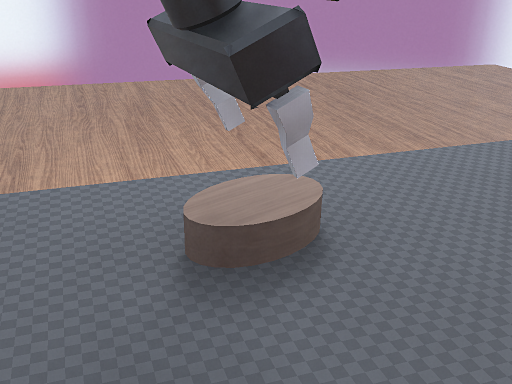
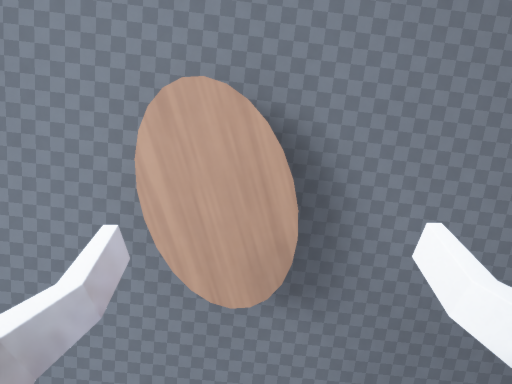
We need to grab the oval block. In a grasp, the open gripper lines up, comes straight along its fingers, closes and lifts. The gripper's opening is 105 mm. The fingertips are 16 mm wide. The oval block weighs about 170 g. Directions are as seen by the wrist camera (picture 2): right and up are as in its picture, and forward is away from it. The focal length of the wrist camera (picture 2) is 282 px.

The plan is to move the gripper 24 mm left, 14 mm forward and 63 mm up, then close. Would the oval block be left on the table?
Yes.
